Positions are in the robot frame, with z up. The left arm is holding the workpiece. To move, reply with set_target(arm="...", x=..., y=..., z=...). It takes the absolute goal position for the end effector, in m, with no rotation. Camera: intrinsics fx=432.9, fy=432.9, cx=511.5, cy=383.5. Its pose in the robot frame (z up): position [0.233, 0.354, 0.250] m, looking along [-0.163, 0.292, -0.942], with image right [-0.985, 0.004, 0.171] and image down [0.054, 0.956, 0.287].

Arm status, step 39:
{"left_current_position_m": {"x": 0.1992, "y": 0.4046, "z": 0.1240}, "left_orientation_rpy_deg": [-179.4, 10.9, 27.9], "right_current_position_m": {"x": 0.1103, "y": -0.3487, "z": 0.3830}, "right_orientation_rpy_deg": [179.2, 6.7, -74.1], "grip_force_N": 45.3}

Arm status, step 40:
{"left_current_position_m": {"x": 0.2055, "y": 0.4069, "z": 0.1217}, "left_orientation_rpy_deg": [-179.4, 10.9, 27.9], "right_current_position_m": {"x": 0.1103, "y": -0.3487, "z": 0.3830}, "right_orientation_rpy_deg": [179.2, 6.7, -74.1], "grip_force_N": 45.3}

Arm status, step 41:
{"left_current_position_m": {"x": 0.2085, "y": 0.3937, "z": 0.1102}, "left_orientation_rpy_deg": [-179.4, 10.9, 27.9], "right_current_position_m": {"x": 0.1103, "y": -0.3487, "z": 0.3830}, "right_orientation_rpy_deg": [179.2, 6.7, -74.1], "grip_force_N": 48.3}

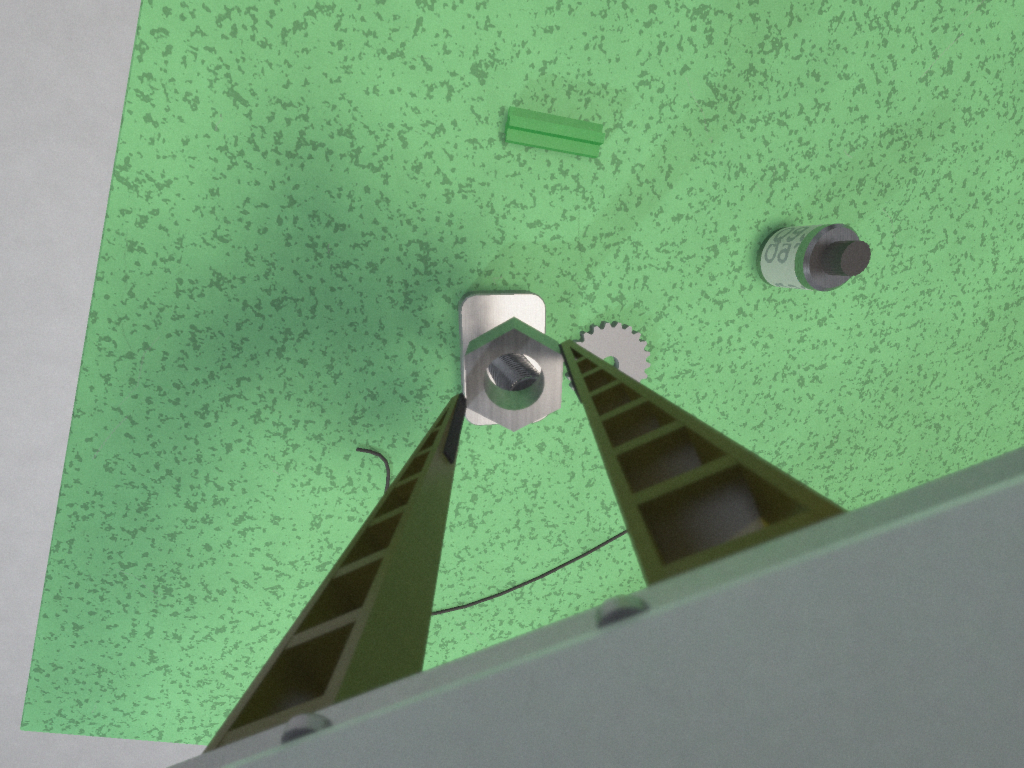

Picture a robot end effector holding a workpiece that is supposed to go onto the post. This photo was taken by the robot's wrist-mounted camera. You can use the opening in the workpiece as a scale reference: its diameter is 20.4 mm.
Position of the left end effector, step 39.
{"x": 0.1992, "y": 0.4046, "z": 0.1240}
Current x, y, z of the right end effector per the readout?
{"x": 0.1103, "y": -0.3487, "z": 0.3830}
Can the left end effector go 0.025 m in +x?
set_target(arm="left", x=0.2335, y=0.3937, z=0.1102)
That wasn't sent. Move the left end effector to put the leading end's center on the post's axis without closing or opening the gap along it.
set_target(arm="left", x=0.2010, y=0.4092, z=0.1102)
